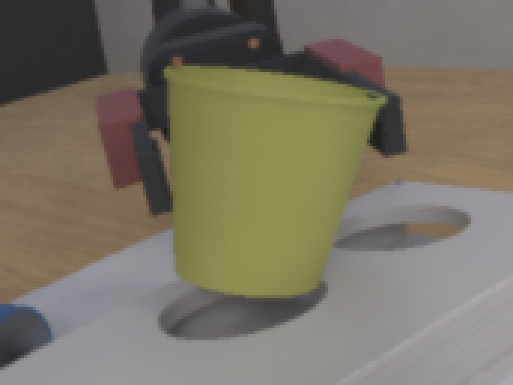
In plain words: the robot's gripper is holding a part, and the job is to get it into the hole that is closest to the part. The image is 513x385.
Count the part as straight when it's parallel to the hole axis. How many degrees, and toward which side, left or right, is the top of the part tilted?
17.7 degrees, right

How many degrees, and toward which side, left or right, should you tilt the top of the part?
17.7 degrees, left

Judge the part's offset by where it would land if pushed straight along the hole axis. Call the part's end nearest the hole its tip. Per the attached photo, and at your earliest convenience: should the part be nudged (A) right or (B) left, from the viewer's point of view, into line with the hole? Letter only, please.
B

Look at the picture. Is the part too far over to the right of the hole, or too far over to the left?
right
